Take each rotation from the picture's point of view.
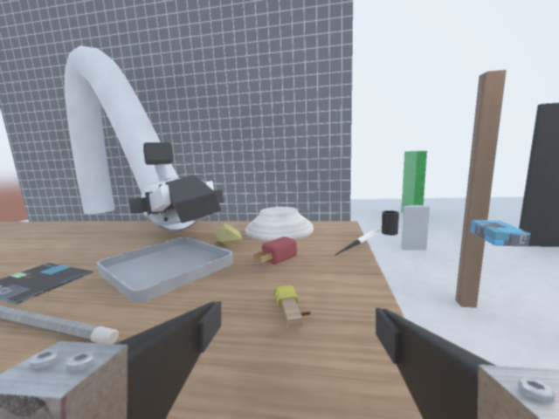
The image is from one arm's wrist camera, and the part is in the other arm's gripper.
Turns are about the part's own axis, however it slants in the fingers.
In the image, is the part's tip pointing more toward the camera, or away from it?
toward
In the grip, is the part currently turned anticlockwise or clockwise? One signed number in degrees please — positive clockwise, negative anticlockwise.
-10.8
